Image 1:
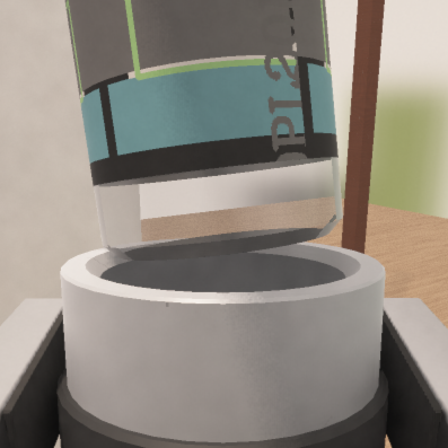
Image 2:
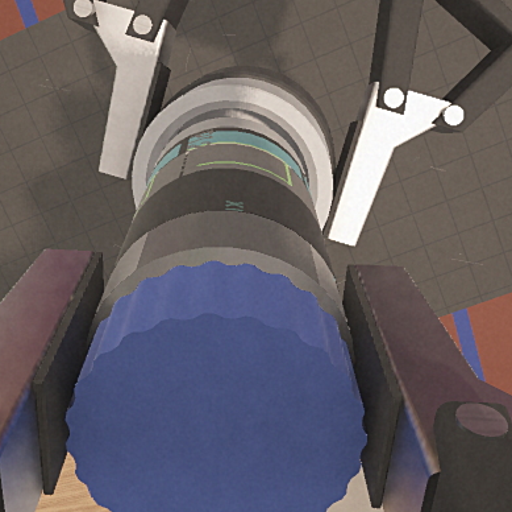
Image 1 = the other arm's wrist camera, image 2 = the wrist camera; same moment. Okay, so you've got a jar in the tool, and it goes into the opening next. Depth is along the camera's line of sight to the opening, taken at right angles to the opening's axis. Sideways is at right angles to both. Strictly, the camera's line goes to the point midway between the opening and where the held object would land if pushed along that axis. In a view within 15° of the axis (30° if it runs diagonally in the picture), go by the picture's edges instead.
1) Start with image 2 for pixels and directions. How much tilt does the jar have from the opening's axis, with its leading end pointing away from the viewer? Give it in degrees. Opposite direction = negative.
-2.3
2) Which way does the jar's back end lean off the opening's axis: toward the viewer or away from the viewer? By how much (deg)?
Away, 2.3°
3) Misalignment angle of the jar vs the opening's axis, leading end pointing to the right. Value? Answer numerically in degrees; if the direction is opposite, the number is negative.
-7.1
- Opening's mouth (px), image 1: (223, 259)
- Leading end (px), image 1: (223, 242)
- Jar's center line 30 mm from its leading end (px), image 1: (199, 37)
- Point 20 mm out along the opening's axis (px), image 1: (223, 125)
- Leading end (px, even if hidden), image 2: (228, 191)
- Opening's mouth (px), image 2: (230, 188)
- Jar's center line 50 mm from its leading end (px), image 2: (223, 300)
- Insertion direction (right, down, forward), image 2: [0.10, -0.32, 0.94]
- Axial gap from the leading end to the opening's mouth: 2.7 mm
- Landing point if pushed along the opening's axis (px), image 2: (230, 188)
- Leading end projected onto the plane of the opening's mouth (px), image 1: (223, 259)
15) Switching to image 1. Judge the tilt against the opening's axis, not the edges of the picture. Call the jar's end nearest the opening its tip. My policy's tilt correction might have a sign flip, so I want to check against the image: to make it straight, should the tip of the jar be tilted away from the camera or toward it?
The tip should be tilted away from the camera.
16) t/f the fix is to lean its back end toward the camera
true
